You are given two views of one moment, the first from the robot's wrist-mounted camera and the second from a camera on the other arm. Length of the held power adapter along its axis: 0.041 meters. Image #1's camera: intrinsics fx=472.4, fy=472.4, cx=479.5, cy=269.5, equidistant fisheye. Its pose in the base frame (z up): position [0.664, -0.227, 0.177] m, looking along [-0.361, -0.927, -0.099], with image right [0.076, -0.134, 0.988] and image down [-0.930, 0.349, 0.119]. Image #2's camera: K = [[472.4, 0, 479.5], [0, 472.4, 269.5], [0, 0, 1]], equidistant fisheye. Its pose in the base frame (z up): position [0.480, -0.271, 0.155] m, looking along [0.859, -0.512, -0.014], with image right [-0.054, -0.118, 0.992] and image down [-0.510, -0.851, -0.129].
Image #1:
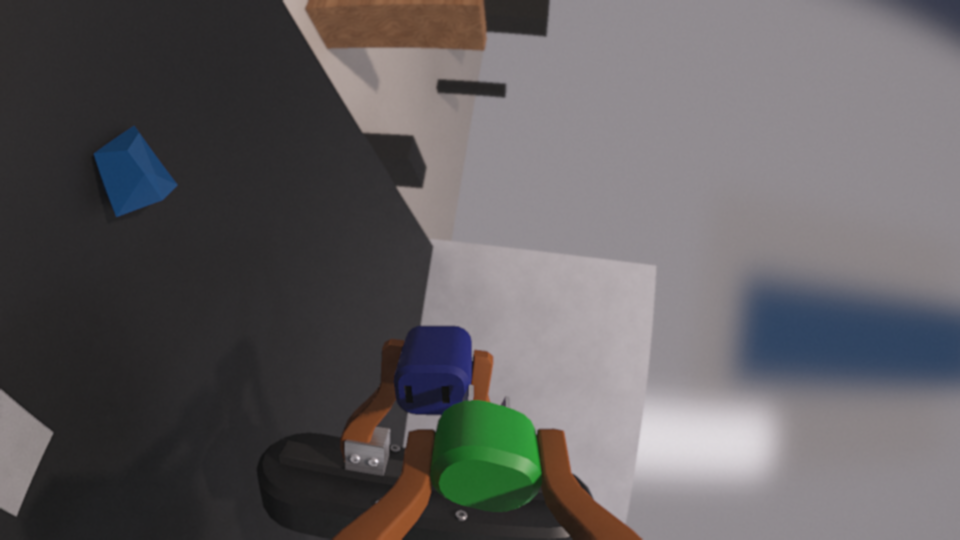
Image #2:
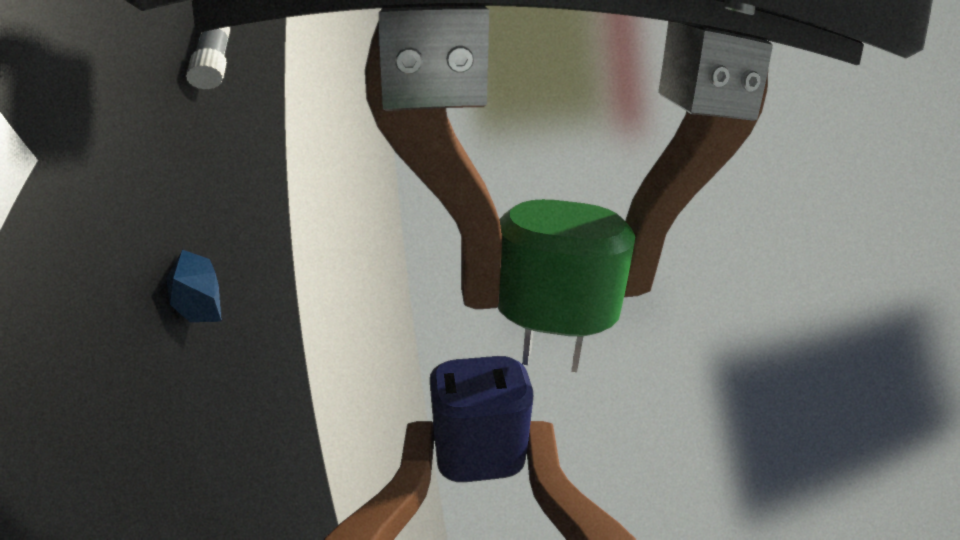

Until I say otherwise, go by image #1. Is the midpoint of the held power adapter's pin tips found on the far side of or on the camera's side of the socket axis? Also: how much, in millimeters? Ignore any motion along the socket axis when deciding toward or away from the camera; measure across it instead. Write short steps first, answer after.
Image #1: leading end at (486, 397), socket at (427, 394)
Image #2: leading end at (550, 361), socket at (474, 380)
Let g be the gap along the axis, d the offset away from image #1's camera, and s the offset to the right in image #1
s ≈ 19.8 mm
In image #1 it looks -2.5 mm out along the axis: 0.6 g + 0.8 d - 0.08 s = -2.5
In image #2 it looks 4.8 mm out along the axis: 0.72 g - 0.7 d + 0.02 s = 4.8
Solving: g = 2.9 mm, d = -3.3 mm
So: camera's side, 3.3 mm
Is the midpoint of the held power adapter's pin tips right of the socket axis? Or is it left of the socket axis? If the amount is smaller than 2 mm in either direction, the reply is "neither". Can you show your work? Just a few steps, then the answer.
Leading end at (486, 397), socket at (427, 394)
Gap along the axis ≈ 3.0 mm
Pushed straight in, it lands at (486, 392)
Its miss has a component of 58.6 px right
Scale that way ≈ 2.96 px/mm
Offset = 58.6 / 2.96 = 19.8 mm
So: right
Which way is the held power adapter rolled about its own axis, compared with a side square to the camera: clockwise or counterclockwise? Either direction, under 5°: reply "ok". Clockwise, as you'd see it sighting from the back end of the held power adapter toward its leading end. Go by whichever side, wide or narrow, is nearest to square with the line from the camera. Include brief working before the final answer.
Across its leading end, its midline runs from (466, 390) to (505, 403)
Square to the camera, that would run from (464, 397) to (507, 397)
So it's rolled about 22° clockwise
So: clockwise
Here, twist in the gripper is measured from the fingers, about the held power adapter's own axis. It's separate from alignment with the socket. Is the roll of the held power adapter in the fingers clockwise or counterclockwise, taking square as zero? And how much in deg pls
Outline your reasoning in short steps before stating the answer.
Across its leading end, its midline runs from (466, 390) to (505, 403)
Square in the fingers, that would run from (464, 397) to (507, 397)
So it's rolled about 22° clockwise
So: clockwise, 22°
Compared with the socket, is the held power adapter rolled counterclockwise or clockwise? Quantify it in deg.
clockwise, 22°
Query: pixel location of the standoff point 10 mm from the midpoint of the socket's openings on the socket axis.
(423, 412)
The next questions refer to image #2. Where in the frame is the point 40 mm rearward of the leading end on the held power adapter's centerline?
(567, 220)
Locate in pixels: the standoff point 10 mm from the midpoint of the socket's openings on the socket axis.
(474, 351)
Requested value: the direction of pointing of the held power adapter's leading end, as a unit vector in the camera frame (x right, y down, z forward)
[-0.01, 0.86, 0.51]
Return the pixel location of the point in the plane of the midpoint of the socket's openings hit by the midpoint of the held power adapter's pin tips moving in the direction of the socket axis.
(549, 370)
